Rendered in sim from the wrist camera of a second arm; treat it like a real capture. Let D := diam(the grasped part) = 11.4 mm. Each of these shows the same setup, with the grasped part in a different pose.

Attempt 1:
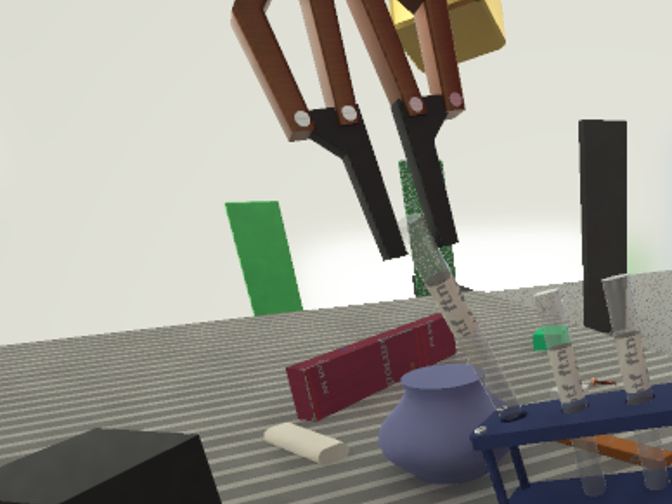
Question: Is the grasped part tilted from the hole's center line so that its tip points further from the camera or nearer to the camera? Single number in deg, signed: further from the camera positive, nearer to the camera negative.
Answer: 20
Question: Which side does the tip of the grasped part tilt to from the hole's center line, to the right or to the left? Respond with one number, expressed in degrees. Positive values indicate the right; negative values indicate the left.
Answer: 10

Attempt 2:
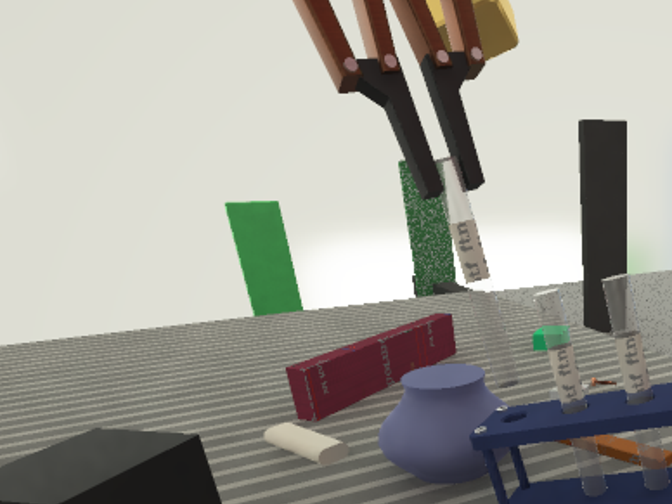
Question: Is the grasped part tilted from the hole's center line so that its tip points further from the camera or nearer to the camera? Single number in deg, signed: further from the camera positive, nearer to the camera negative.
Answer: 0
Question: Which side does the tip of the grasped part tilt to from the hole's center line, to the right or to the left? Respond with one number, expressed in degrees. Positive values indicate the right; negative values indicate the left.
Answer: 0

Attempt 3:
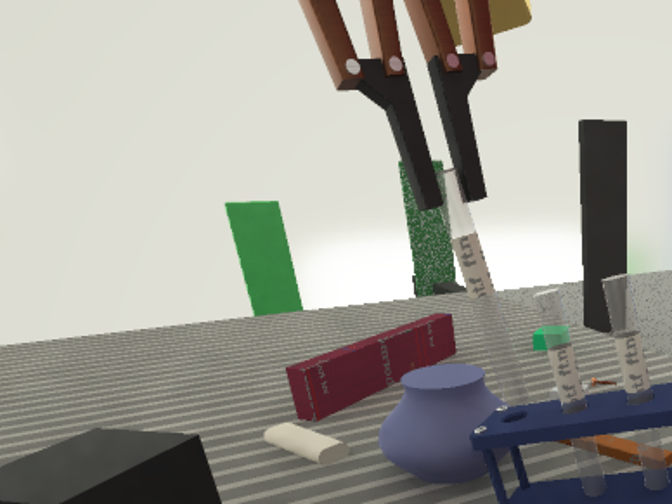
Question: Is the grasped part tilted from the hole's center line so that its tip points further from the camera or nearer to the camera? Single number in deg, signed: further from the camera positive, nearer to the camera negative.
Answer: 1
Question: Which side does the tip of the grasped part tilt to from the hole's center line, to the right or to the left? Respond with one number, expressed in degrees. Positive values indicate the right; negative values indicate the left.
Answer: 2

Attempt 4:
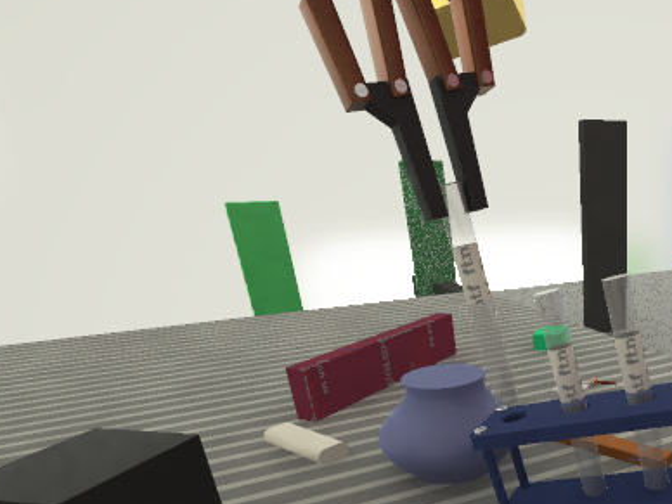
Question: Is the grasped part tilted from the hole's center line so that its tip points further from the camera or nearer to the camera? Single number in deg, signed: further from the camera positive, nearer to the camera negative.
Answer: 2
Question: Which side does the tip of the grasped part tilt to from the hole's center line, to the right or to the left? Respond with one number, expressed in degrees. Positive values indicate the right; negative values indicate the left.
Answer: -1
